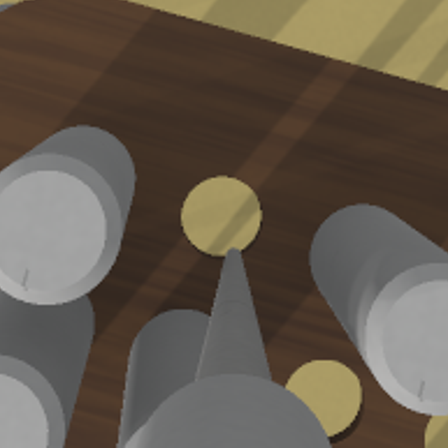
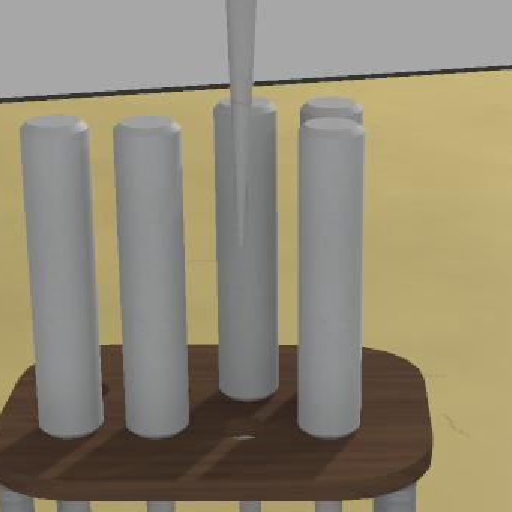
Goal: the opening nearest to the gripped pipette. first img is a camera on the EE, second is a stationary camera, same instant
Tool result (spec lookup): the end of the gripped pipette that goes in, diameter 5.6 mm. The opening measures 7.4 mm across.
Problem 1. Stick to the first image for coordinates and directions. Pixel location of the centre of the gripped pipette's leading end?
(233, 255)
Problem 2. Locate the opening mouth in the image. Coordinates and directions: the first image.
(222, 218)
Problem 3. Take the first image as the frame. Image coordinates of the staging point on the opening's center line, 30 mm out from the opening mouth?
(233, 254)
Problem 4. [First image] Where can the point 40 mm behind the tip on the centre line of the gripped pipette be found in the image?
(233, 414)
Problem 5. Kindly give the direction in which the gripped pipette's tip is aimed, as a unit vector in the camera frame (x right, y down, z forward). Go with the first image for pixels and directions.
[0.00, 0.05, 1.00]
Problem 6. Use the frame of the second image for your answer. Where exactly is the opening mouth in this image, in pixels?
(243, 428)
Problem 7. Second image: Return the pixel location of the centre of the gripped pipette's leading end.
(241, 245)
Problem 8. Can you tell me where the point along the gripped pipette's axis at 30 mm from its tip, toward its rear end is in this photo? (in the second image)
(241, 40)
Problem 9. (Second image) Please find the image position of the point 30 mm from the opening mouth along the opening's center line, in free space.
(241, 244)
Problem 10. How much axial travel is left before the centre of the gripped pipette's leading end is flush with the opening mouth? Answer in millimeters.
29.9 mm
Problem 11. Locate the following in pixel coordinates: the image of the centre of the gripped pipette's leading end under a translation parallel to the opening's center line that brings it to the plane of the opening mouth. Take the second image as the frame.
(243, 427)
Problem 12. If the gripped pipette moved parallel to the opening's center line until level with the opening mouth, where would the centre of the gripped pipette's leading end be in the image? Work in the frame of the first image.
(221, 219)
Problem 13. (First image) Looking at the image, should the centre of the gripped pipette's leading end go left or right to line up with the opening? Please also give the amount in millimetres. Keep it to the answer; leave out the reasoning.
0.0 mm
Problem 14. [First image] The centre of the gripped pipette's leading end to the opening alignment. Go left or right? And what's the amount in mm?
0.0 mm
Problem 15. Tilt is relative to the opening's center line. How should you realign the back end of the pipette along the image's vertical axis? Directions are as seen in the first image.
Tilt it up
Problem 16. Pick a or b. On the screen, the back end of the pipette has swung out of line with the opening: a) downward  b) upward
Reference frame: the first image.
a
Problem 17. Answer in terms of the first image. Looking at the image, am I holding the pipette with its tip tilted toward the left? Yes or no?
No
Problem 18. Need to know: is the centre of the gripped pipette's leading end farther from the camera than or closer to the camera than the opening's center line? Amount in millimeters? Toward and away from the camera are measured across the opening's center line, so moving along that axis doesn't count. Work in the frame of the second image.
farther, 0.1 mm
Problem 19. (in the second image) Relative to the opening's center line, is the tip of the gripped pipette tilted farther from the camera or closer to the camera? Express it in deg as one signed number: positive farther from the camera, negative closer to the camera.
-6
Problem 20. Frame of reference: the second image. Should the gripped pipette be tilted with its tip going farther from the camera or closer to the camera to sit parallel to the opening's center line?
farther
